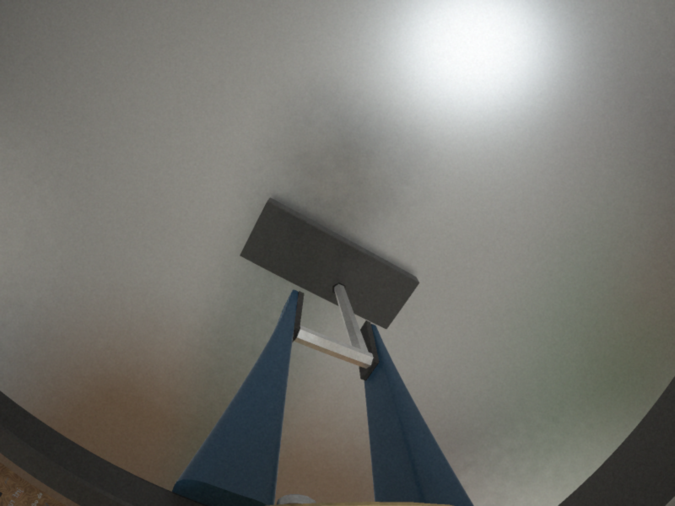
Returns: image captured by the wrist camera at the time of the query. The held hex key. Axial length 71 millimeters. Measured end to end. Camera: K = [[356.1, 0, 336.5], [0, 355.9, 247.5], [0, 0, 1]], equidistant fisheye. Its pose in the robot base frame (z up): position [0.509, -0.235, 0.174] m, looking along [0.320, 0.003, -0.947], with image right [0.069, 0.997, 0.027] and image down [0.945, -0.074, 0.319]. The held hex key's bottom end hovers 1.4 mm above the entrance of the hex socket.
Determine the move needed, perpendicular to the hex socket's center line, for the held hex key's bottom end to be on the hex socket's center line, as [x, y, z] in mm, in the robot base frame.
[0.8, -0.2, 0.0]

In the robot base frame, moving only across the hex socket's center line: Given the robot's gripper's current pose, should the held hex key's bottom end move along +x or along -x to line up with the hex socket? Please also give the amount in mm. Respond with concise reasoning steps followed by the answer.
Move right ≈ -0.2 mm, along [0.00, 1.00, 0.00]
Move farther from the camera ≈ 0.8 mm, along [1.00, 0.00, 0.00]
x: -0.2 × 0.0 + 0.8 × 1.0 = 0.8 mm
Answer: 0.8 mm +x

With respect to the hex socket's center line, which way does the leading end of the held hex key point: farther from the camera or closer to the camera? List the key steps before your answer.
Leading end at x=339, y=288
50 mm back along its center line: x=354, y=334
If it were straight, that would be at x=343, y=344
The difference has a component of 8.4 px closer to the camera
At about 2.17 px/mm, that's 8.4 / 2.17 = 3.9 mm
Its rear end leans asin(3.9 / 50) = 4° that way, so its leading end points farther from the camera
Answer: Farther

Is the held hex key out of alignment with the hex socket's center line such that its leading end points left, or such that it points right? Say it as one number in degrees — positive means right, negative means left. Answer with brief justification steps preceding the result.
Leading end at x=339, y=288
50 mm back along its center line: x=354, y=334
If it were straight, that would be at x=343, y=344
The difference has a component of 11.4 px right
At about 2.63 px/mm, that's 11.4 / 2.63 = 4.3 mm
Its rear end leans asin(4.3 / 50) = 5° that way, so its leading end points left
Answer: -5

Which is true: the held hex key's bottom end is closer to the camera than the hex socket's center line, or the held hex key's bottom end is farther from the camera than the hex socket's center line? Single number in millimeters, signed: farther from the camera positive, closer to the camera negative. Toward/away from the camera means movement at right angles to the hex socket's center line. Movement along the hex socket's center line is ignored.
-0.8
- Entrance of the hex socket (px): x=338, y=289
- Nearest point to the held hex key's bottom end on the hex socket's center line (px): x=338, y=290
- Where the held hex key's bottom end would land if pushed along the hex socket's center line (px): x=339, y=287
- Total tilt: 7 degrees
